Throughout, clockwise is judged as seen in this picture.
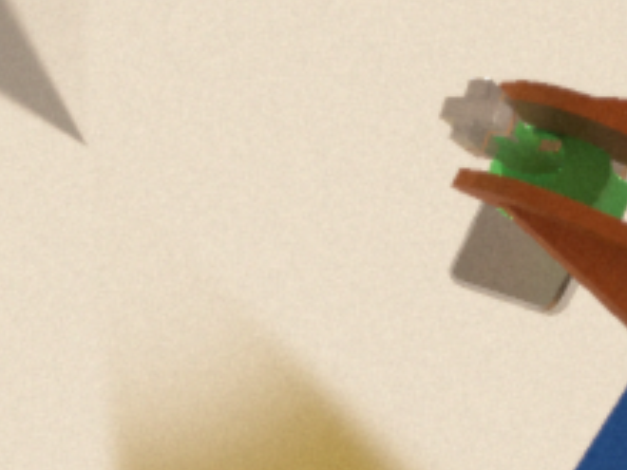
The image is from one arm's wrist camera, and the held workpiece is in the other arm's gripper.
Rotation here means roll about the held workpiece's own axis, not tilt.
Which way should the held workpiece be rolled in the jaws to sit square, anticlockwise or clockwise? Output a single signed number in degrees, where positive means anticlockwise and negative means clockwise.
-7
